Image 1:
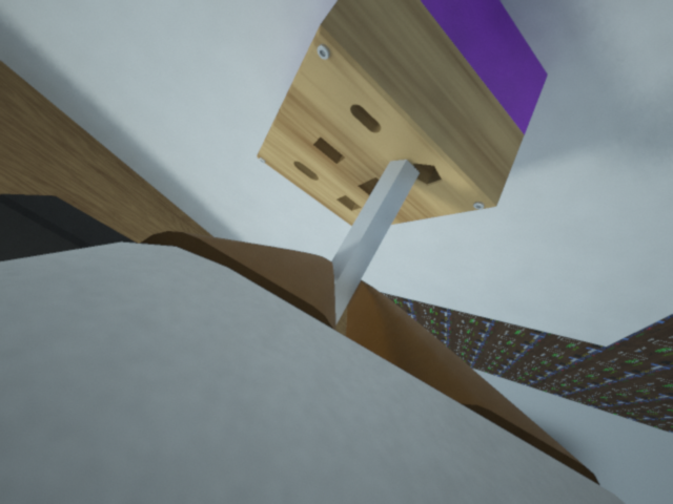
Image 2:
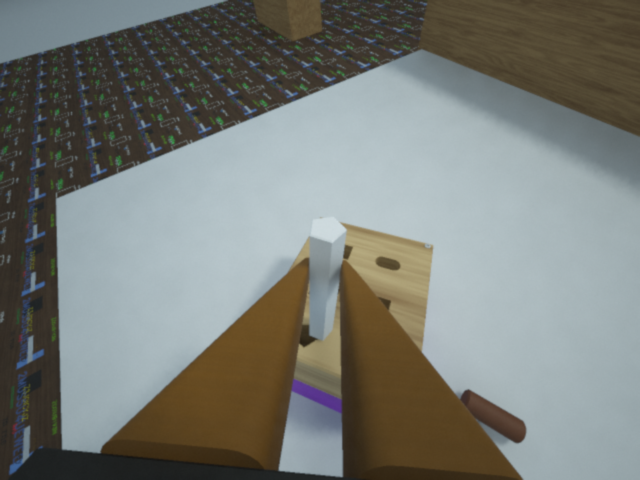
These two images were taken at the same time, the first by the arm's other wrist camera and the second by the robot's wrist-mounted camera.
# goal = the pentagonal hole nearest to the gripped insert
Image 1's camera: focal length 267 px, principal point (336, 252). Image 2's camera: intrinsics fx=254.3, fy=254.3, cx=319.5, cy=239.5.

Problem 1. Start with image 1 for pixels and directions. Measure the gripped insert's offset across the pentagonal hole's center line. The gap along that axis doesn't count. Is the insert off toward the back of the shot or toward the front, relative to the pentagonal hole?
Toward the back
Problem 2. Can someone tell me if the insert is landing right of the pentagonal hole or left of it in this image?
It's landing left of it.
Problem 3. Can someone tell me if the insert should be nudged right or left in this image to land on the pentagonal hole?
It should be nudged right.
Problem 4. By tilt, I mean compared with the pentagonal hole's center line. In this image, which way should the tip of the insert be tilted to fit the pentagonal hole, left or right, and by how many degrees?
Left, 2 degrees
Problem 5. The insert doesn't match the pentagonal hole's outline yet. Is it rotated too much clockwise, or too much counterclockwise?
It's rotated too much counterclockwise.
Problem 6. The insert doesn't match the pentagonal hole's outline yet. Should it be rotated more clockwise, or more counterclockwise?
It should be rotated more clockwise.
